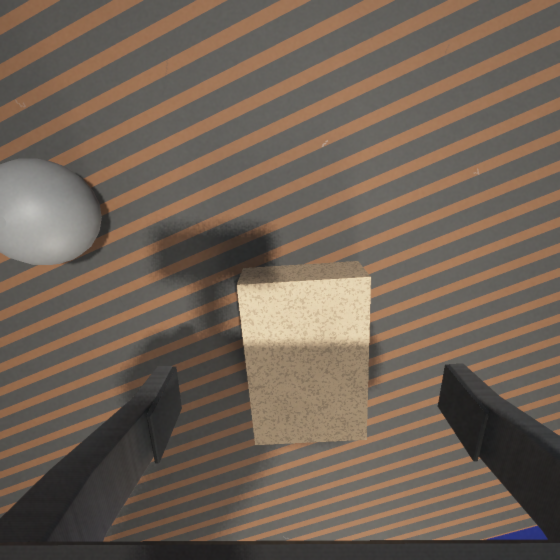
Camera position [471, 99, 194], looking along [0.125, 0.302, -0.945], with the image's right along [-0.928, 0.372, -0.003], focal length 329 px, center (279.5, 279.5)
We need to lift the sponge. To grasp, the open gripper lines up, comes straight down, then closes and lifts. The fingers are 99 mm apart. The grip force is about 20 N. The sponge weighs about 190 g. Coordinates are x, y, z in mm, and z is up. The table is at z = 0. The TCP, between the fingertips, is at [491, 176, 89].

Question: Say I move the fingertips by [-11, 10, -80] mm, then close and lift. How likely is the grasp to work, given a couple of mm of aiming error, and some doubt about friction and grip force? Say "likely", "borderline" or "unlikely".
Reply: likely
